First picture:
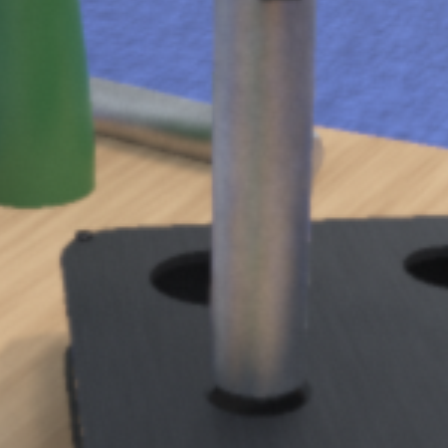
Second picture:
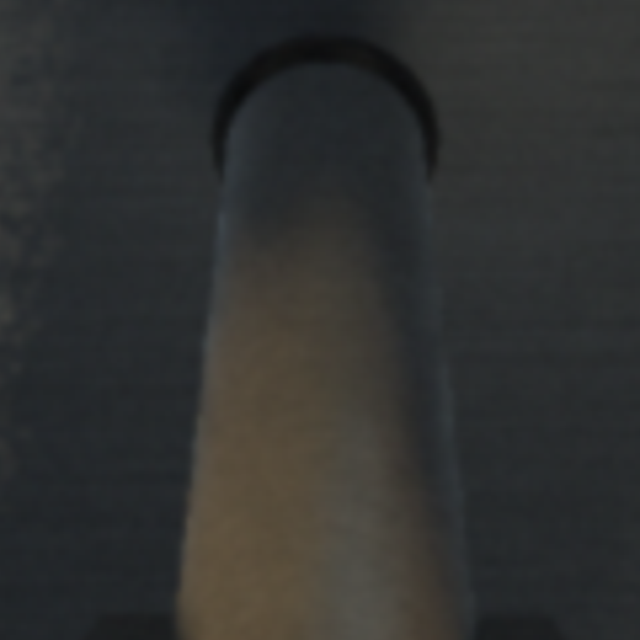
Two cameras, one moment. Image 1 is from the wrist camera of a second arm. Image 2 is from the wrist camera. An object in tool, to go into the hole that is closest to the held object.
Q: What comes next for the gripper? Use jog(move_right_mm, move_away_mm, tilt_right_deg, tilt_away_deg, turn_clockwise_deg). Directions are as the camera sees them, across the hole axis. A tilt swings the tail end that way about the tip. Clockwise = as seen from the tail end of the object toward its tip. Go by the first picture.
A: jog(0.0, 0.0, 0, 0, 0)
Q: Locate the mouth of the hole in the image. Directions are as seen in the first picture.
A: (257, 390)
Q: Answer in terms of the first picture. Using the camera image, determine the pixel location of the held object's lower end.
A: (257, 384)
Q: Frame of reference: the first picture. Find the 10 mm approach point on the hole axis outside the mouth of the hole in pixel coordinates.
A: (258, 339)
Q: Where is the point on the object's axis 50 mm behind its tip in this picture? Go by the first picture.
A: (263, 114)
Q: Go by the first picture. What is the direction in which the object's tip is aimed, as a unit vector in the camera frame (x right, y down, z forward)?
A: [0.00, 0.87, 0.49]
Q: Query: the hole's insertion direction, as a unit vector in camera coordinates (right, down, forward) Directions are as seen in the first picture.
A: [0.00, 0.87, 0.49]
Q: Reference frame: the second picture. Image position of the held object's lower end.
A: (325, 146)
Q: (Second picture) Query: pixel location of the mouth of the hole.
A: (325, 140)
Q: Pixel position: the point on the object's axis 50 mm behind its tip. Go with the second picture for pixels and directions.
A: (325, 446)
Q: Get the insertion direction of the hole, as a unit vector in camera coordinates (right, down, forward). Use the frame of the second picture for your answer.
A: [0.02, -0.31, 0.95]
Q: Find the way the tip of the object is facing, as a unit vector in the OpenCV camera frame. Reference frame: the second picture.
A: [0.02, -0.31, 0.95]
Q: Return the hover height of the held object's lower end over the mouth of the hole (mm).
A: 1 mm
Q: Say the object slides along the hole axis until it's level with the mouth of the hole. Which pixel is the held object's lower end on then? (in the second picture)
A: (325, 140)
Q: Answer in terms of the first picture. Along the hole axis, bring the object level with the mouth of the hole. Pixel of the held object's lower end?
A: (257, 390)
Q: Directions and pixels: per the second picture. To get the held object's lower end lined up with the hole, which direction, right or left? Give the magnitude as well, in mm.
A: 0 mm
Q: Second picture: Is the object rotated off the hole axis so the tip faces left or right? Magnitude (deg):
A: 0 degrees
